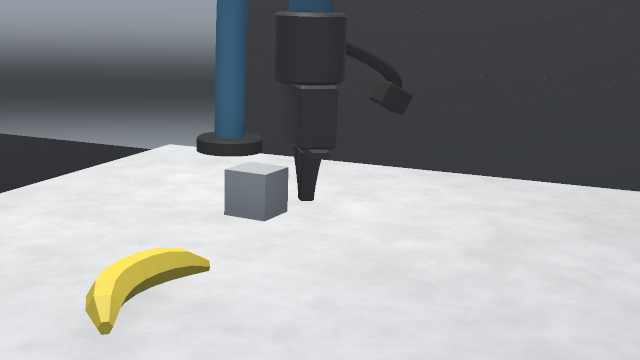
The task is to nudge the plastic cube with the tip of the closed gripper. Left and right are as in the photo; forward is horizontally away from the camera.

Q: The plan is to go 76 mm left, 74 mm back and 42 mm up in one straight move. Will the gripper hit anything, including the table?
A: Yes.
